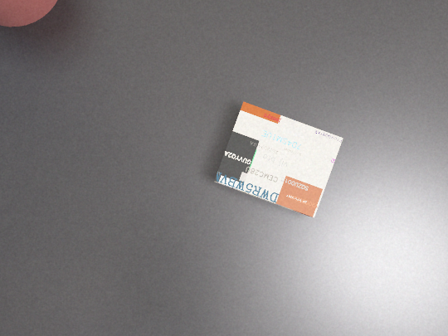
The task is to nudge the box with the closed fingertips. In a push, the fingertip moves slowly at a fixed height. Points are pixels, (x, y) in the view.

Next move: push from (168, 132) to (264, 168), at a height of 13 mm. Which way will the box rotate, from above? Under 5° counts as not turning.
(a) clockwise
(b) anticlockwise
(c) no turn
b
